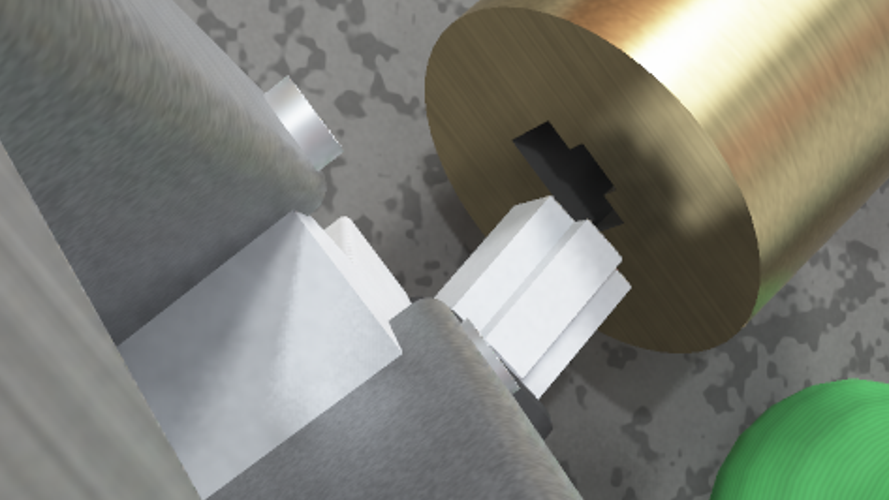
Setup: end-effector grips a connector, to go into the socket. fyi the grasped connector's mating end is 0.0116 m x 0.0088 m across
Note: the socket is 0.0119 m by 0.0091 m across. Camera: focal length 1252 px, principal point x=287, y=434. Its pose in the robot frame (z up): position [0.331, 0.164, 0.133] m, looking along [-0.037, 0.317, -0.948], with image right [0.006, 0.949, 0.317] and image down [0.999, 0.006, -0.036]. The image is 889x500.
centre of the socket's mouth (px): x=566, y=181
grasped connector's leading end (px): x=573, y=244
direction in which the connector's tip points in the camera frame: [0.65, -0.74, 0.19]
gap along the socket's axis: 4.6 mm
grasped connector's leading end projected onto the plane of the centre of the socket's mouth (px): x=605, y=214
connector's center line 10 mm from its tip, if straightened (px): x=501, y=311
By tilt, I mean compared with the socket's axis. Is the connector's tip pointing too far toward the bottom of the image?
No
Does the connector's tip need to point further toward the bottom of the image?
Yes
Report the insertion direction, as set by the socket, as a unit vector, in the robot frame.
[-0.66, 0.75, 0.00]
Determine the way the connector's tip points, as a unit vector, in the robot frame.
[-0.74, 0.67, 0.06]
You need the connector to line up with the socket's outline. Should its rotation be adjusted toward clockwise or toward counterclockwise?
It should be adjusted toward counterclockwise.
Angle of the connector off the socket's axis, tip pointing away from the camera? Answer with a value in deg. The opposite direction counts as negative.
-5
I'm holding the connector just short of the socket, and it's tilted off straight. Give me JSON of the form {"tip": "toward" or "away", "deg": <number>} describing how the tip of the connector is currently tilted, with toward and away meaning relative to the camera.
{"tip": "toward", "deg": 5}
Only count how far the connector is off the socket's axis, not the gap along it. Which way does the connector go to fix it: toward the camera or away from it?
Away from the camera, 0.9 mm.
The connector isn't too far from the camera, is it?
No, it isn't.
